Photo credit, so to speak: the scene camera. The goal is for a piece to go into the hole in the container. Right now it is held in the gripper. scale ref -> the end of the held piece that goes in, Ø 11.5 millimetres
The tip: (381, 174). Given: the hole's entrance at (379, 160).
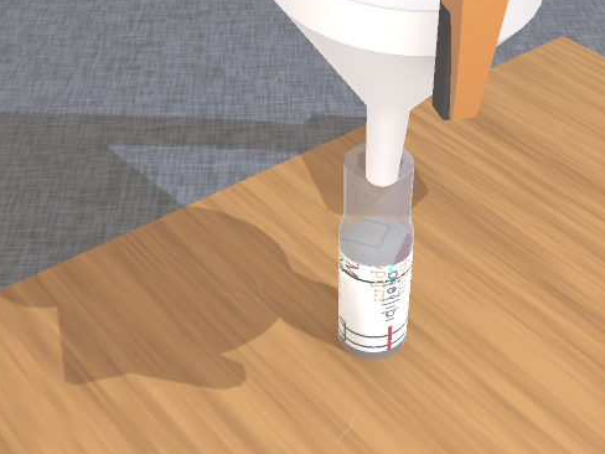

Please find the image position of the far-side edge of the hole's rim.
(380, 147)
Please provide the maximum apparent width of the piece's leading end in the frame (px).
32
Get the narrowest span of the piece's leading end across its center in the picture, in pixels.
22
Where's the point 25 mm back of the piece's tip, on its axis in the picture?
(388, 105)
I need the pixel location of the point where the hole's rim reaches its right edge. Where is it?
(402, 161)
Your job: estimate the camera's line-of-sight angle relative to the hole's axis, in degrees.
55
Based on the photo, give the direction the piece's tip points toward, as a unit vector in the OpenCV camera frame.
[-0.08, 0.60, 0.79]
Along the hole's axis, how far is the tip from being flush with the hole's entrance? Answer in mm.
0.7 mm
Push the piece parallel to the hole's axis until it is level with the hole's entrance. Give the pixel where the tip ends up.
(381, 177)
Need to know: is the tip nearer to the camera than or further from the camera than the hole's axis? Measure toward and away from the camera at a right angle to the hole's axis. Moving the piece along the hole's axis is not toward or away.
nearer
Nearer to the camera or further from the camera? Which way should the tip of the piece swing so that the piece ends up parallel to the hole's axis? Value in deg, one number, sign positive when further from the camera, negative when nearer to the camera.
-7
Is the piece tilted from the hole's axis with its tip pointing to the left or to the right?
left
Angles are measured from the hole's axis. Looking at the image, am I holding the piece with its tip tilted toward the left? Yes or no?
Yes
